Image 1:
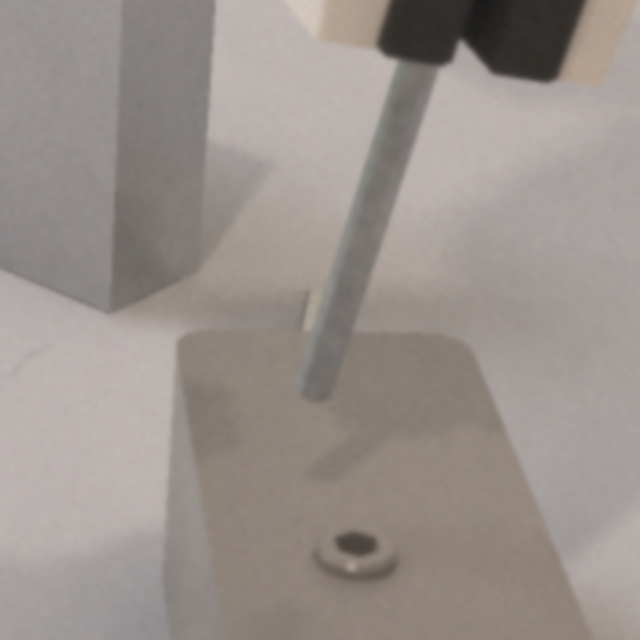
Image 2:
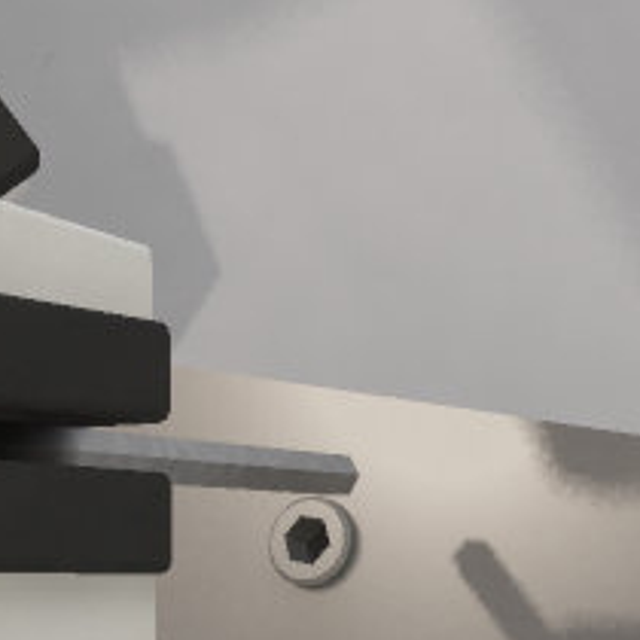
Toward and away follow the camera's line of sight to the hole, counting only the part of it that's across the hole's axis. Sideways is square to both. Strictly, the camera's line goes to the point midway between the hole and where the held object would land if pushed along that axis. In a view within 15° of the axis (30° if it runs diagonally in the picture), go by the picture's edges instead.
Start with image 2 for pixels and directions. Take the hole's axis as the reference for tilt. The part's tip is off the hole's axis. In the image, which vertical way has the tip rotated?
Up

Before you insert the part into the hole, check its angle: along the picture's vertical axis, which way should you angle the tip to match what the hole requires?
Down

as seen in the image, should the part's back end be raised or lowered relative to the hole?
it should be raised.

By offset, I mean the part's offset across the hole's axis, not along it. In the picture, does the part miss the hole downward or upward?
It misses upward in the picture.

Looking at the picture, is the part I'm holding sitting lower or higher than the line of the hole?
higher

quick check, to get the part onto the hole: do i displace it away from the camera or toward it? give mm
away from the camera, 6 mm

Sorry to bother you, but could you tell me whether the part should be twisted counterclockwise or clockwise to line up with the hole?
Clockwise

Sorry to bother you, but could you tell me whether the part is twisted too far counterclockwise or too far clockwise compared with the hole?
Counterclockwise

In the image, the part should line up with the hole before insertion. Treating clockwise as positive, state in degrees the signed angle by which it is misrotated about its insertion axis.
-11°
